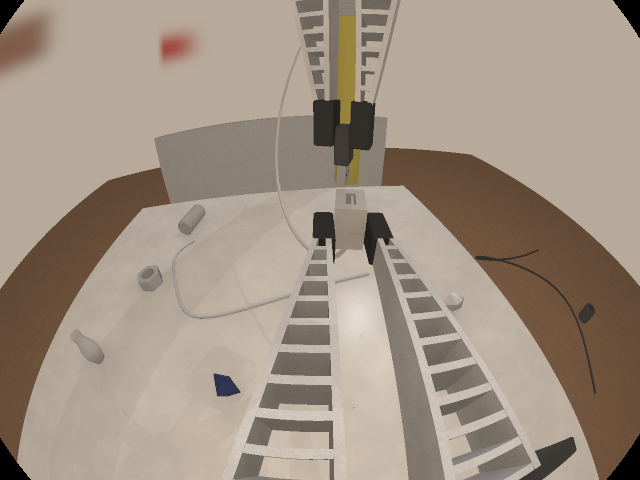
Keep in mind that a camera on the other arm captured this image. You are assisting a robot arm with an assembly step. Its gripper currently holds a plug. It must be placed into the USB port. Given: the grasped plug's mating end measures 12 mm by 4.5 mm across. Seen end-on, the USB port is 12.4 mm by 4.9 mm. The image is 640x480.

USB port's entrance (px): (350, 198)
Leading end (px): (342, 182)
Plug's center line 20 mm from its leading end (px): (344, 147)
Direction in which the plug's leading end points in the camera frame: [0.00, 0.82, 0.58]
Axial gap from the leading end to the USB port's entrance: 3 mm
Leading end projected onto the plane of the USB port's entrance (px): (342, 187)
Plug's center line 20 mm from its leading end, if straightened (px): (344, 147)

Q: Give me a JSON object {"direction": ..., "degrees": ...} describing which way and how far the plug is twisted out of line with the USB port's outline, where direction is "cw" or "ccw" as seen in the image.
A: {"direction": "cw", "degrees": 12}

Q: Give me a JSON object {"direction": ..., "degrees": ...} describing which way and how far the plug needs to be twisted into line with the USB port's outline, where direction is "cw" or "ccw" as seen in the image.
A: {"direction": "ccw", "degrees": 12}

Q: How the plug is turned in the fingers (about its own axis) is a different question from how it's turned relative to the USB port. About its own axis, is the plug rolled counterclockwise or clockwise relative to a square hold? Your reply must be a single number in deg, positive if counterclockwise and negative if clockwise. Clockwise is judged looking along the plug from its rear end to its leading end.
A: 0

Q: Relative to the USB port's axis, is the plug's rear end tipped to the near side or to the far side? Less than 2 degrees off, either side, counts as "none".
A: none

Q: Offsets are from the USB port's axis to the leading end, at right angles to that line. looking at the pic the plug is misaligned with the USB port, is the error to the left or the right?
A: to the left

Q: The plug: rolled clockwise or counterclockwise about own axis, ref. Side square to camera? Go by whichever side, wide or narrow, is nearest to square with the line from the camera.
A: Clockwise

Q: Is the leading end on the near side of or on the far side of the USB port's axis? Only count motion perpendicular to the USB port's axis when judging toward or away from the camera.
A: Far side

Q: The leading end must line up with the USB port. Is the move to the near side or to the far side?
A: Near side
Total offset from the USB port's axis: 14 mm
